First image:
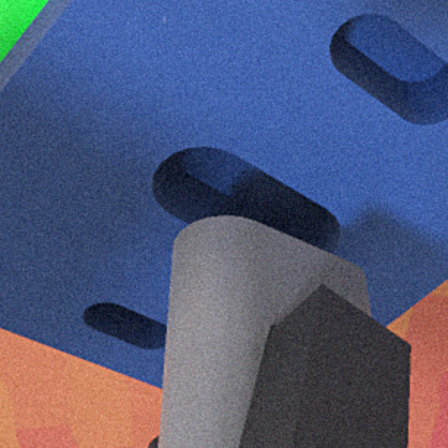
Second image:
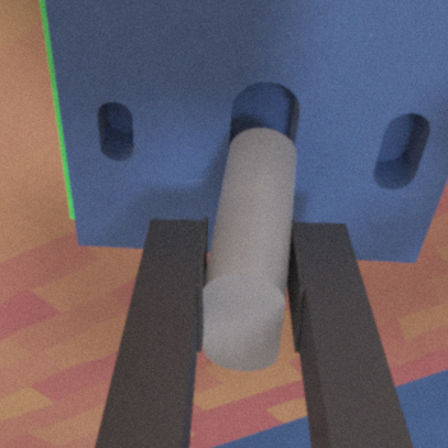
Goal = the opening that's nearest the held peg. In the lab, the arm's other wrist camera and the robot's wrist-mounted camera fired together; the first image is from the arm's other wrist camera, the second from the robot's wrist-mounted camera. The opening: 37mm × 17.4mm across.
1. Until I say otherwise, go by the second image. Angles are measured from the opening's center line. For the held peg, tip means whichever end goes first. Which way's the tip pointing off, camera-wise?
Toward the camera.

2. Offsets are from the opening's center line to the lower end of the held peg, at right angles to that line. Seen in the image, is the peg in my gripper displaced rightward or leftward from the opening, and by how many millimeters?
Leftward, 0.7 mm

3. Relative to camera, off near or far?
Far

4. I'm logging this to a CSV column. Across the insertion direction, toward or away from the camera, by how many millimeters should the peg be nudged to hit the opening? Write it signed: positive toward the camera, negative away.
4.9

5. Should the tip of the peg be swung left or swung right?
It should be swung left.

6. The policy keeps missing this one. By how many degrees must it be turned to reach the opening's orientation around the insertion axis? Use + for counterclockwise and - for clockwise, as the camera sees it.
-2.8°

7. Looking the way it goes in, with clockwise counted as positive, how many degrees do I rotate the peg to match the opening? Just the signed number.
+2.8
